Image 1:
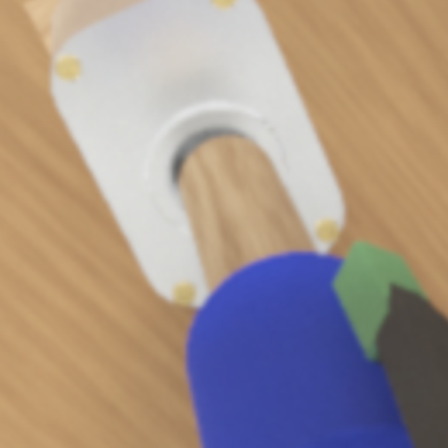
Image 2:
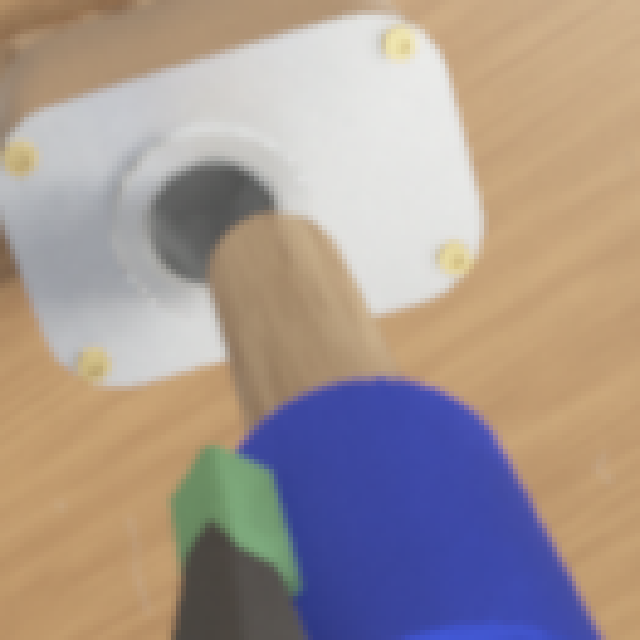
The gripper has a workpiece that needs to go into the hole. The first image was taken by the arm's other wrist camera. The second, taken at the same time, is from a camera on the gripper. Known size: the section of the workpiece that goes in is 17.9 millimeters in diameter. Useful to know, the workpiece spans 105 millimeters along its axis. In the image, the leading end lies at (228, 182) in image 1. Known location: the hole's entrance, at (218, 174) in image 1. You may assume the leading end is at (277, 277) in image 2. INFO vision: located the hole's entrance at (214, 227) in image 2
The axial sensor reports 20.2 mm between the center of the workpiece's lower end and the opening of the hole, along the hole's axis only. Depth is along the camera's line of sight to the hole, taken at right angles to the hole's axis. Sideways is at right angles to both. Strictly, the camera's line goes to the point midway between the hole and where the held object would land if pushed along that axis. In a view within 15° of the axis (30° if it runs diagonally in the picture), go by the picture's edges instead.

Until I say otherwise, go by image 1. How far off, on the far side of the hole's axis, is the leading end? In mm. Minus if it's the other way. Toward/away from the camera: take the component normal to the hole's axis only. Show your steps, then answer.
Image 1: leading end at (228, 182), hole at (218, 174)
Image 2: leading end at (277, 277), hole at (214, 227)
Let g be the gap along the axis, d the offset away from image 1's camera, and s the offset to the right in image 1
s ≈ 1.3 mm
In image 1 it looks 2.0 mm out along the axis: 0.37 g + 0.93 d - 0.01 s = 2.0
In image 2 it looks 5.8 mm across the axis (right is positive): -1.0 d - 0.06 s = 5.8
Solving: g = 20.2 mm, d = -5.9 mm
Answer: -5.9
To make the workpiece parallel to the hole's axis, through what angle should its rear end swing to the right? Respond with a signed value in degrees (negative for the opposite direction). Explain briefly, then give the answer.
Leading end at (228, 182)
50 mm back along its center line: (276, 306)
If it were straight, that would be at (276, 306)
The difference has a component of 0.0 px to the left
At about 6.95 px/mm, that's 0.0 / 6.95 = 0.0 mm
Its rear end leans asin(0.0 / 50) = 0° that way
Answer: 0
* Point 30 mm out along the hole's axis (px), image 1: (240, 233)
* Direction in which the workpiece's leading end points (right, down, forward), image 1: [0.00, -0.53, 0.85]
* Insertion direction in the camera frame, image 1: [0.00, -0.53, 0.85]
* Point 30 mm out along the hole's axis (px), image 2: (239, 307)
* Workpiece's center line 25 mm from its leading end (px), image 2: (306, 355)
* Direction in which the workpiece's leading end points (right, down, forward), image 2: [0.00, -0.53, 0.85]
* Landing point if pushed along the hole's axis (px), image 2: (257, 226)
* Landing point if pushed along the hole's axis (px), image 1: (214, 146)
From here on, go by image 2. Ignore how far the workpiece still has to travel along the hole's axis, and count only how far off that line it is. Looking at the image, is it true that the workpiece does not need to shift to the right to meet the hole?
Yes
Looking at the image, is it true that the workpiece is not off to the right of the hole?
No
